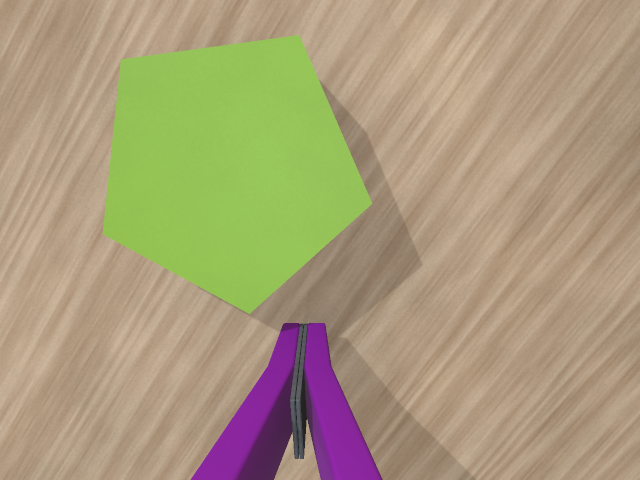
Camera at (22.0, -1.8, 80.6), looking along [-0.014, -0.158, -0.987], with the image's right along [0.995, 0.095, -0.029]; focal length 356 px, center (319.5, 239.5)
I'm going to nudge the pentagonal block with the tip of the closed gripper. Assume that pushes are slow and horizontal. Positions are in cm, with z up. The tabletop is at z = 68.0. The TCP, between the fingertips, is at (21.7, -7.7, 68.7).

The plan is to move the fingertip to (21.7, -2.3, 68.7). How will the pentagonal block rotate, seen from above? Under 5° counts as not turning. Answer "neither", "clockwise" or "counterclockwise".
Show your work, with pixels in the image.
The push goes from (305, 348) to (320, 198).
In the image, it goes mostly up.
The center of mass is at (238, 175).
The push's line passes right of the center of mass.
Pushing up, right of the center of mass, turns it counterclockwise.
Answer: counterclockwise

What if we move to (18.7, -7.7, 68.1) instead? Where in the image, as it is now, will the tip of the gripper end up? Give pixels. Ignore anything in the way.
(227, 332)

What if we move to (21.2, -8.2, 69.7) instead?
(288, 375)
